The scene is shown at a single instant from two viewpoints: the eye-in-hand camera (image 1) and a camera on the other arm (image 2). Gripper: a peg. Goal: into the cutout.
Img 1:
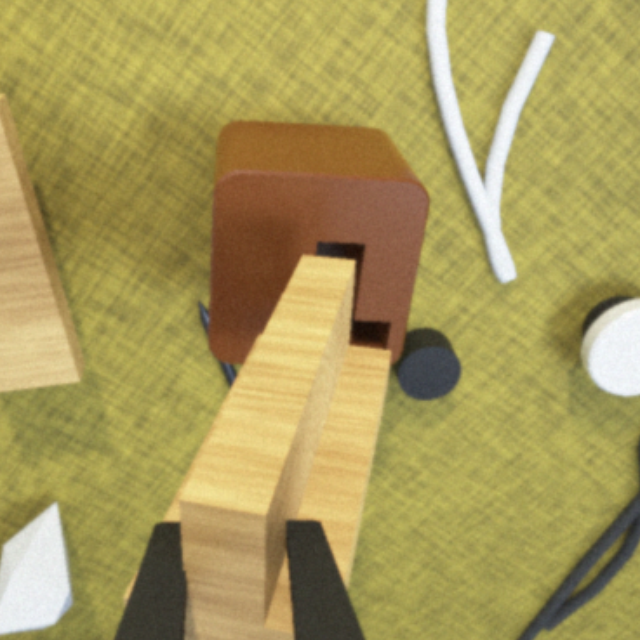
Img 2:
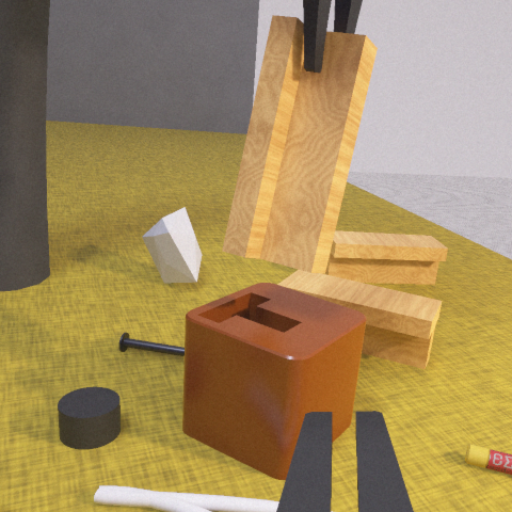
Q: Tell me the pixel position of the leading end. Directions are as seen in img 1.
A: (325, 320)

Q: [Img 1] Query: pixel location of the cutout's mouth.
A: (334, 300)

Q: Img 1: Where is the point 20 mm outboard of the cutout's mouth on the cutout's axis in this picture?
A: (342, 330)

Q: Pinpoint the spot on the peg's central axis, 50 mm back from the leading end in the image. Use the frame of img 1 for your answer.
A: (287, 422)

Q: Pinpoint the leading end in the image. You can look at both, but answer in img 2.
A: (281, 263)

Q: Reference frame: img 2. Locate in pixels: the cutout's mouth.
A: (258, 314)

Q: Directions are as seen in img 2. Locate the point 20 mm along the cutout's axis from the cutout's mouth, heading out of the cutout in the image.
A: (261, 273)

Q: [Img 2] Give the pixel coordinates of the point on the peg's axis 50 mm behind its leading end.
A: (306, 152)

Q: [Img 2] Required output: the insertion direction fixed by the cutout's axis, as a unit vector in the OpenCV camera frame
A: [-0.13, 0.93, 0.35]

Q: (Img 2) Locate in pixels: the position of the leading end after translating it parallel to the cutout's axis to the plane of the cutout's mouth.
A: (276, 314)

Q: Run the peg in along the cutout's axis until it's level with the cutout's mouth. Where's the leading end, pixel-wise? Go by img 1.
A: (316, 282)

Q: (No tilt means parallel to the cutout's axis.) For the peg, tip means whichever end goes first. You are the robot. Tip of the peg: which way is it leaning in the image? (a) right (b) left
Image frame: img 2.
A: b

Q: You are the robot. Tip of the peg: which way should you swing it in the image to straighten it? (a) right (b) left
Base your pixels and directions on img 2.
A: a

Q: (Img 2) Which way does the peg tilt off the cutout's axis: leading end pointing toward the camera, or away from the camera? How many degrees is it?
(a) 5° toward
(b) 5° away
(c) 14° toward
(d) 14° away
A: c

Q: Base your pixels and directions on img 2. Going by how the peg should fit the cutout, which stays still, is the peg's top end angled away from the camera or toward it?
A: The top end is angled 14 degrees away from the camera.

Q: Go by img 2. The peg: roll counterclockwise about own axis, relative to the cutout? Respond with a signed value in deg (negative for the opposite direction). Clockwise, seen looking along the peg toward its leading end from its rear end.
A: 3

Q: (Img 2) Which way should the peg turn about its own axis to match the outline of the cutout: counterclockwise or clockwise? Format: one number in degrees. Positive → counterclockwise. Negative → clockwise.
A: -3

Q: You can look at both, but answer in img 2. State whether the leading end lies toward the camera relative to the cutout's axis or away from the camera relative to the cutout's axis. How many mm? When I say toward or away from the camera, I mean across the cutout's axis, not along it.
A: Away, 2 mm

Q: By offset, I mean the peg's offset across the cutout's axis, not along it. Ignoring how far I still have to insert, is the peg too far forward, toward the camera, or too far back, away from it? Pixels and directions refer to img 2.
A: It's too far back.

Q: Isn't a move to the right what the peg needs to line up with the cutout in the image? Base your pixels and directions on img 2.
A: No
